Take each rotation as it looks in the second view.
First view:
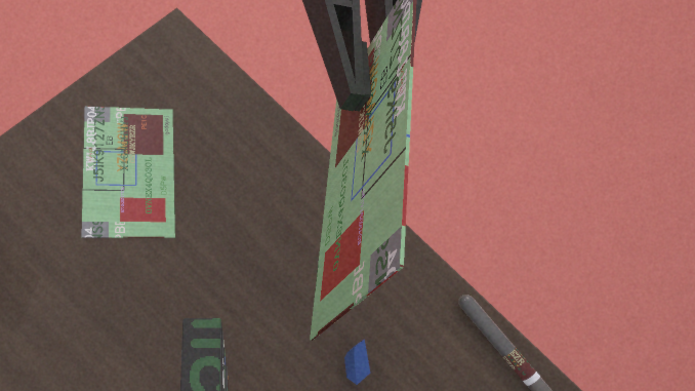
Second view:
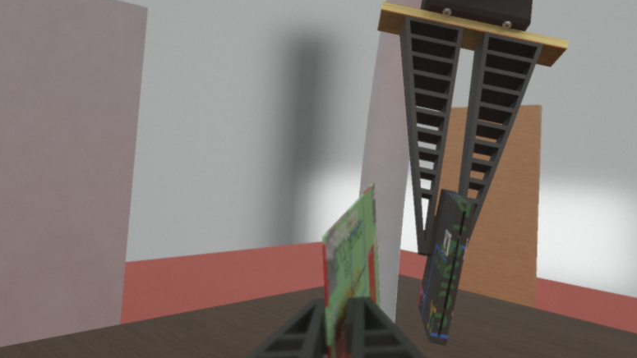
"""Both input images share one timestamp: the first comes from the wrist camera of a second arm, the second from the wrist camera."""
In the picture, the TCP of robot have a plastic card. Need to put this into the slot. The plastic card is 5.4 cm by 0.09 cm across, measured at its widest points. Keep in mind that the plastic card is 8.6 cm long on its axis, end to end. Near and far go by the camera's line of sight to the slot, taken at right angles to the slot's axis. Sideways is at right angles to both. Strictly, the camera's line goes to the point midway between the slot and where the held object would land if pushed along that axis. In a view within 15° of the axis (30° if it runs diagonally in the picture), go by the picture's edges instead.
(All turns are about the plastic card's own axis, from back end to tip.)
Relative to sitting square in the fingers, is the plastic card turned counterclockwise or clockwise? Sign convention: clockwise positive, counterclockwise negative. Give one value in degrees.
0
